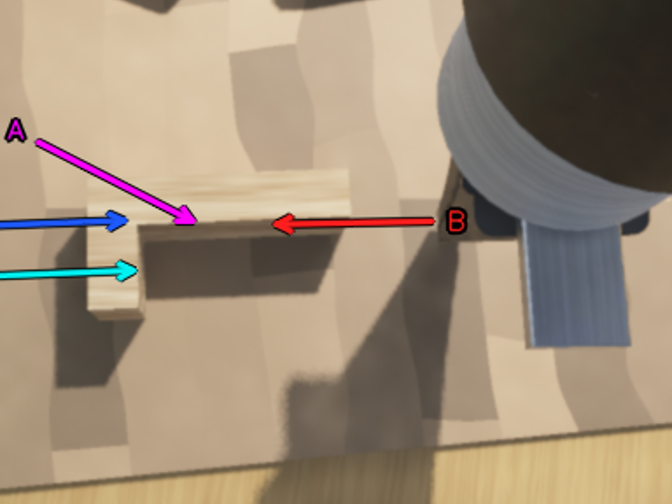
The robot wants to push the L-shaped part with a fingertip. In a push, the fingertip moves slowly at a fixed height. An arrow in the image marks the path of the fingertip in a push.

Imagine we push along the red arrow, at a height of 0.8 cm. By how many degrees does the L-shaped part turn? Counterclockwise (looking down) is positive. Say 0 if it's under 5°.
0
